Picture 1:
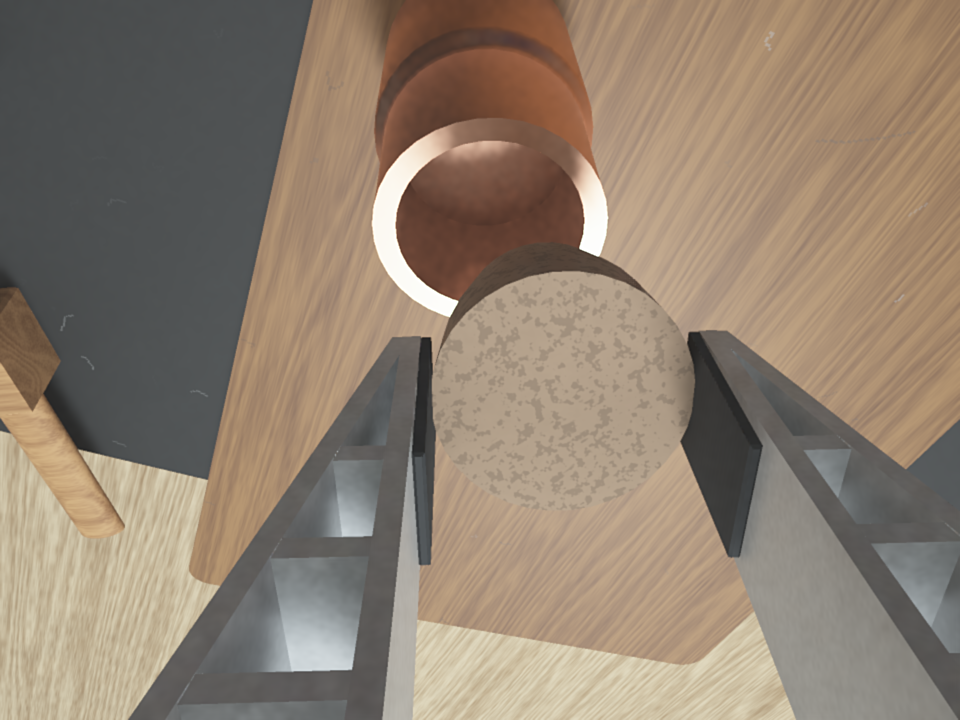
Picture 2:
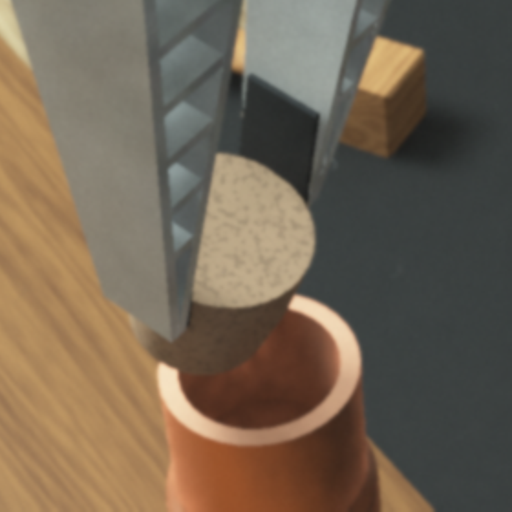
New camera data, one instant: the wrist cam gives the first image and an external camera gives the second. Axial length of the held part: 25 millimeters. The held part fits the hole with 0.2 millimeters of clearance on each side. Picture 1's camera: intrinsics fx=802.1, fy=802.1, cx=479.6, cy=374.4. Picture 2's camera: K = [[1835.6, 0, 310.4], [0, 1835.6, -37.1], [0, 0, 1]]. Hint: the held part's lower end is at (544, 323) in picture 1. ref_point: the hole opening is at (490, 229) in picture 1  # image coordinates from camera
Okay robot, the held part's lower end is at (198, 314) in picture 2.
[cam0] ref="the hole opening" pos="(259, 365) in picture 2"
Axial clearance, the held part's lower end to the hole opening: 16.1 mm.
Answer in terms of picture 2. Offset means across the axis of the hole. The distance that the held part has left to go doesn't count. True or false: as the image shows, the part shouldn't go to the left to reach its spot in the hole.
True
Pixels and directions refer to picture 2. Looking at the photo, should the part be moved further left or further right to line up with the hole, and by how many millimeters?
Further right, 9.5 mm
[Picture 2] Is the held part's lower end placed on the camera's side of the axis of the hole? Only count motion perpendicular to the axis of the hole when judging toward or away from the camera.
Yes
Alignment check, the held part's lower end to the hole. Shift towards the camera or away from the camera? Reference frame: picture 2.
Away
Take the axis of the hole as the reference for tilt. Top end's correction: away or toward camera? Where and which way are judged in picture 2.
away
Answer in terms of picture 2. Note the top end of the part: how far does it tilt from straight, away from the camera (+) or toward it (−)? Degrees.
-12°
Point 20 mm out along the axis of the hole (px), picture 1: (495, 307)
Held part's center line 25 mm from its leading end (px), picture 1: (562, 397)
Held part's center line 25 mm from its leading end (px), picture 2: (221, 229)
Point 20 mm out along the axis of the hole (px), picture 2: (249, 286)
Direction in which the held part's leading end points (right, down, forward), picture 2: [-0.20, 0.69, 0.69]
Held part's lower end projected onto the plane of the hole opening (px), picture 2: (207, 377)
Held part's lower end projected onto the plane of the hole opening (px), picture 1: (535, 261)
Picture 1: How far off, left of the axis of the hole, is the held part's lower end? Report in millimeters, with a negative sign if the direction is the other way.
-6.6
